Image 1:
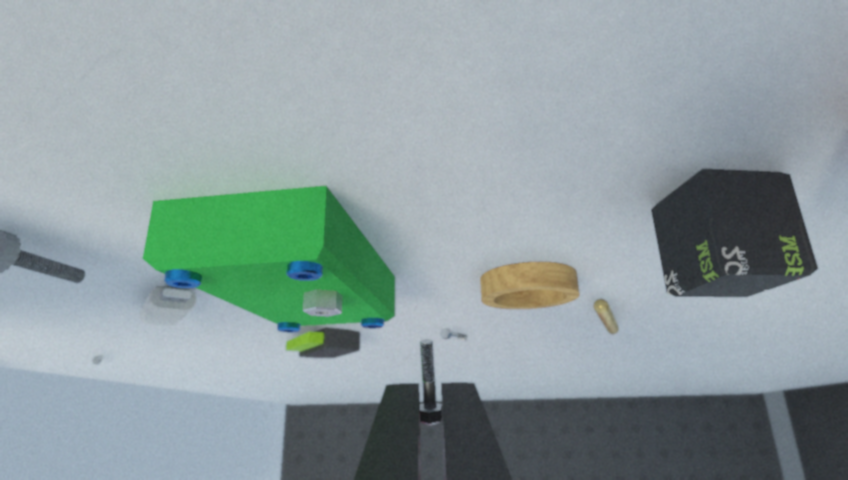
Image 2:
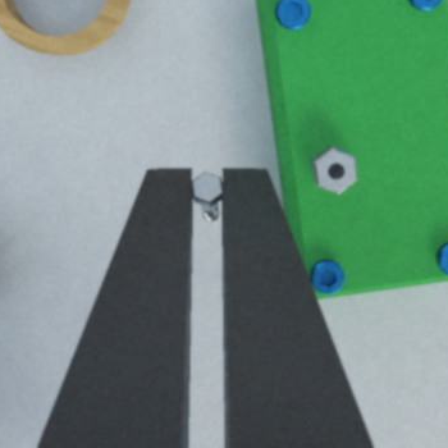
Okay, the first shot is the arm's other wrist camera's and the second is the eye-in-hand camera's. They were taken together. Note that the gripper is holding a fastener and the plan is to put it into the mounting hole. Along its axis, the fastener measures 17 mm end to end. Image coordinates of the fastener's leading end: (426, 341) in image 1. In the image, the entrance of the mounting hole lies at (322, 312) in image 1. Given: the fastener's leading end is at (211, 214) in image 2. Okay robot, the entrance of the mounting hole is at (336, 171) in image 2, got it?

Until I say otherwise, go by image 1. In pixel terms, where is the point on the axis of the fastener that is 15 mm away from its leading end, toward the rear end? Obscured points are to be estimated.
(430, 408)
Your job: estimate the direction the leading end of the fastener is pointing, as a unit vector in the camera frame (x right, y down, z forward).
[-0.06, -0.99, -0.10]
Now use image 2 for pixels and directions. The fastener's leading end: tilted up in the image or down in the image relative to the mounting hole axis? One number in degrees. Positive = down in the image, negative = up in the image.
+26.4
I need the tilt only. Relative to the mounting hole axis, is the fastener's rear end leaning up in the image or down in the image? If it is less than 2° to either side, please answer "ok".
Up
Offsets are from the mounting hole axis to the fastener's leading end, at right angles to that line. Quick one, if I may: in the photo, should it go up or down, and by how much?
Up, 6.6 mm
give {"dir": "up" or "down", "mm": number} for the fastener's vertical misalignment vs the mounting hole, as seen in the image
{"dir": "down", "mm": 6.6}
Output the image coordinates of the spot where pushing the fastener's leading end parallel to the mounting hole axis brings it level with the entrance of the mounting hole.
(211, 205)
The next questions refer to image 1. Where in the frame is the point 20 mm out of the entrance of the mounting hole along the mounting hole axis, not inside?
(317, 404)
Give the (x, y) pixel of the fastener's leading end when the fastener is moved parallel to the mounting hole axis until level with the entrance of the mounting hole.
(425, 304)
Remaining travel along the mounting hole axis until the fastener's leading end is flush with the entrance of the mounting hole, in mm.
8.0 mm
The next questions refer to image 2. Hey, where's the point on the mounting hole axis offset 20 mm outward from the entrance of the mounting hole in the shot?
(360, 190)
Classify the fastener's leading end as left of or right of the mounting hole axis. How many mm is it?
Left, 23.8 mm
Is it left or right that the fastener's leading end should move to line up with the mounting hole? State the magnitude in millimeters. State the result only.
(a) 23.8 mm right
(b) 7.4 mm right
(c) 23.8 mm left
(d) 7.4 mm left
a
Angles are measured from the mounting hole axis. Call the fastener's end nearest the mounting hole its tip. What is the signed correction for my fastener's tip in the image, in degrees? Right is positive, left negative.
-2.1°
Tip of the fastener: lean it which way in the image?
Left
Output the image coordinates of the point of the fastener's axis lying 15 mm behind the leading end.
(207, 191)
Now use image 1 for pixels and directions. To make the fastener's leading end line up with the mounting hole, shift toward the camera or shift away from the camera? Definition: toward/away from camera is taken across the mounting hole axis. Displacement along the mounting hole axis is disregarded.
Away
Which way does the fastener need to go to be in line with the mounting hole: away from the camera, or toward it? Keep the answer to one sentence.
It needs to go away from the camera.
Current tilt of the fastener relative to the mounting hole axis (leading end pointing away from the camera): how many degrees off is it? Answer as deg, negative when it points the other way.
-26.0
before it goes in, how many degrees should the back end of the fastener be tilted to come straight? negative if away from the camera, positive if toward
+26.0°
